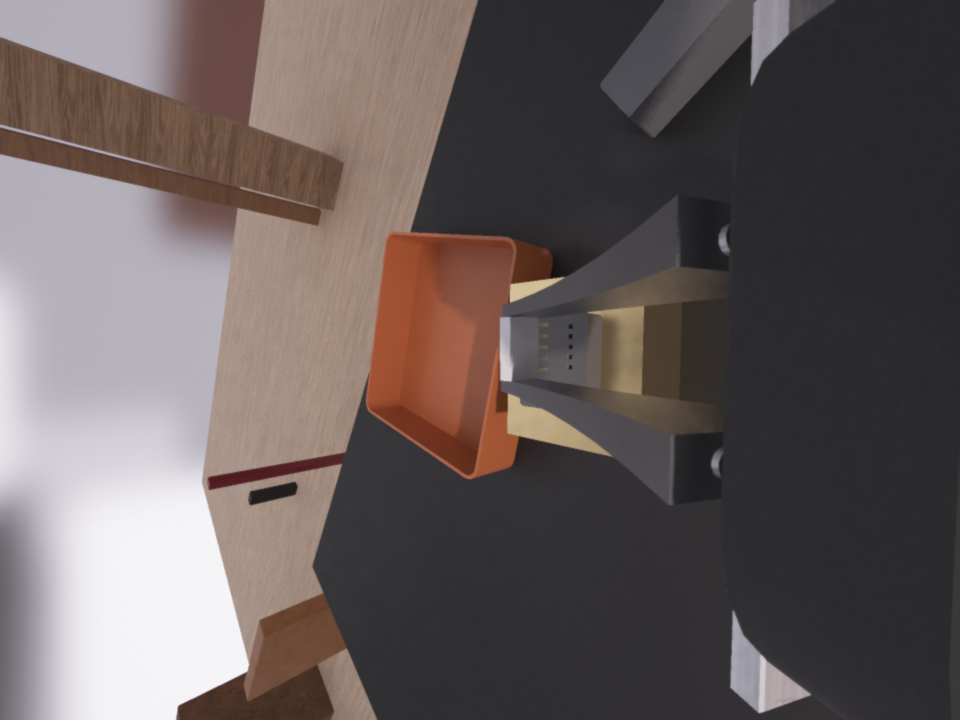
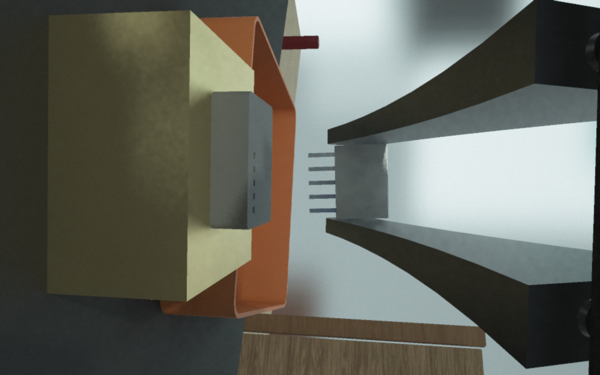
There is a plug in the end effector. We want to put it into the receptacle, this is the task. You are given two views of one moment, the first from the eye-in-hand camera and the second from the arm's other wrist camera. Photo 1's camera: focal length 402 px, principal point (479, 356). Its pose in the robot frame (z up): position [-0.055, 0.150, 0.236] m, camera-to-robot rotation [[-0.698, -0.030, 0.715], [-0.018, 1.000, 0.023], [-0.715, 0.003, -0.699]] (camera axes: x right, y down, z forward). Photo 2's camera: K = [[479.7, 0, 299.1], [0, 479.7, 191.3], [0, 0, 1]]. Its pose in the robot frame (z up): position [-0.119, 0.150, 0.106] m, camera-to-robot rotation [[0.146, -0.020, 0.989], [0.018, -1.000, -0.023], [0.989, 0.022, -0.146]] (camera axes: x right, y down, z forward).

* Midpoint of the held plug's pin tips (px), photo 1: (546, 346)
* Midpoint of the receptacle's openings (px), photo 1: (570, 346)
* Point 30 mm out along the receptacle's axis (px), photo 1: (532, 345)
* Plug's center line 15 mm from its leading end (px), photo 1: (525, 348)
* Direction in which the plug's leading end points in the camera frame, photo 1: [0.72, -0.05, 0.70]
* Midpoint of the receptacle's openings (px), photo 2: (254, 183)
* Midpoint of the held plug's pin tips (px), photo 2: (309, 183)
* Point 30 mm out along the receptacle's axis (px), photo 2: (333, 184)
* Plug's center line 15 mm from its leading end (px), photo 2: (349, 181)
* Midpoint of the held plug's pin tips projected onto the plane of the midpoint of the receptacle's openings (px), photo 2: (253, 182)
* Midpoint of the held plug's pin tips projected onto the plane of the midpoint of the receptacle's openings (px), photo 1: (571, 347)
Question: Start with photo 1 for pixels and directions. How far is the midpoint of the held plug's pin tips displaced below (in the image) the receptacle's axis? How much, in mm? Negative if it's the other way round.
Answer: 0.3
